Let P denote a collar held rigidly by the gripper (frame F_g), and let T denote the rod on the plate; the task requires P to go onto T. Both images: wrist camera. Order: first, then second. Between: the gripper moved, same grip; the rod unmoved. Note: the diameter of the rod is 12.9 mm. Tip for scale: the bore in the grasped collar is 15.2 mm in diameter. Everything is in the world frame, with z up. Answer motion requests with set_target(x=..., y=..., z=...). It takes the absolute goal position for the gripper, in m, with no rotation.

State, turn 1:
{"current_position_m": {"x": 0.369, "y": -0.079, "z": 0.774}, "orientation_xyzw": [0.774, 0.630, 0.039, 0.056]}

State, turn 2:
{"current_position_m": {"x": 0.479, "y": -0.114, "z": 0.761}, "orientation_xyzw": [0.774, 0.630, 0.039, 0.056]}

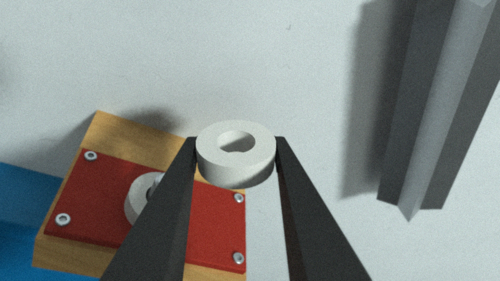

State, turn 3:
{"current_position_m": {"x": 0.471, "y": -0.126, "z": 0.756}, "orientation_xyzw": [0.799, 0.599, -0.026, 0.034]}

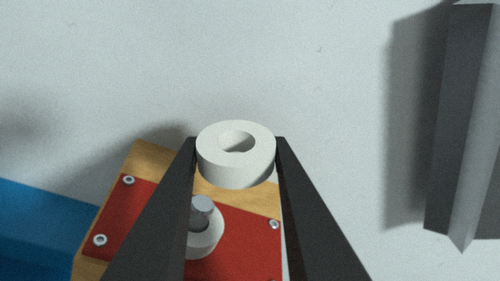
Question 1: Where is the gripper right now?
{"x": 0.471, "y": -0.126, "z": 0.756}
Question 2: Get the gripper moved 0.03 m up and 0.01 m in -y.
set_target(x=0.471, y=-0.136, z=0.786)
